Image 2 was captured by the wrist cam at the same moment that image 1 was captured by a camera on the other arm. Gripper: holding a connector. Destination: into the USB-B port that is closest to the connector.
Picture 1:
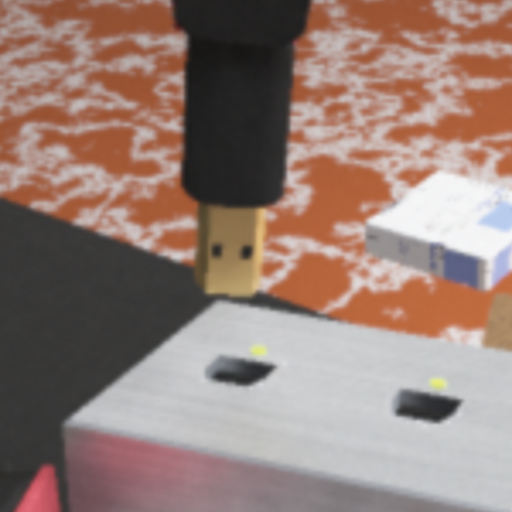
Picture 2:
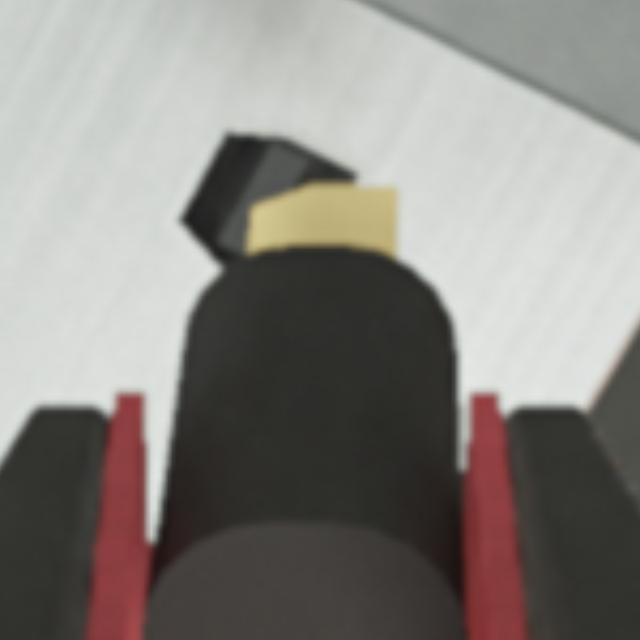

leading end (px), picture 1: (227, 283)
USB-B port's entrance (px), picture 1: (237, 371)
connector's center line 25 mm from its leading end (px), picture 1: (238, 83)
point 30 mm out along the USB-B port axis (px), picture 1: (236, 137)
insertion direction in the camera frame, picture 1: [-0.06, 0.89, 0.45]
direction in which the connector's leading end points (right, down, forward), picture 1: [-0.12, 0.88, 0.46]
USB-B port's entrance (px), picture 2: (263, 206)
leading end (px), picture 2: (326, 257)
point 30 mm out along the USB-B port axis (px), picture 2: (254, 423)
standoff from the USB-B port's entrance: 10.6 mm
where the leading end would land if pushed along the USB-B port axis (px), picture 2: (325, 189)
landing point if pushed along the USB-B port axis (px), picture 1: (228, 360)
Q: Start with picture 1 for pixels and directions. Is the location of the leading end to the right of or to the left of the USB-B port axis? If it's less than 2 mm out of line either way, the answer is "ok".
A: ok
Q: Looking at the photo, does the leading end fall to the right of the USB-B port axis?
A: no
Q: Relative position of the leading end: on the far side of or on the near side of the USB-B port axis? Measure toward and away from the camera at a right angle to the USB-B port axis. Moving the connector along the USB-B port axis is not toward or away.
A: far side
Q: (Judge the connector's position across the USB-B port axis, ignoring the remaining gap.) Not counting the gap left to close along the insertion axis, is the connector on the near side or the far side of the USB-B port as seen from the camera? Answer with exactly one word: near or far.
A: far
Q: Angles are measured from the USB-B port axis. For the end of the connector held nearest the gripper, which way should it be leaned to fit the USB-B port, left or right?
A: left
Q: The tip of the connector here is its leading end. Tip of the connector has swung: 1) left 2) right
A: 1
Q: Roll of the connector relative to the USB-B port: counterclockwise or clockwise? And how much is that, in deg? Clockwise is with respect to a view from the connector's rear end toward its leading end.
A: counterclockwise, 28°
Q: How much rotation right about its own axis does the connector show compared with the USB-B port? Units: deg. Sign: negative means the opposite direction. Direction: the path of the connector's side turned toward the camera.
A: 28
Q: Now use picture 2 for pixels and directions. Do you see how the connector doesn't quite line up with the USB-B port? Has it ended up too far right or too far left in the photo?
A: It's ended up too far right.
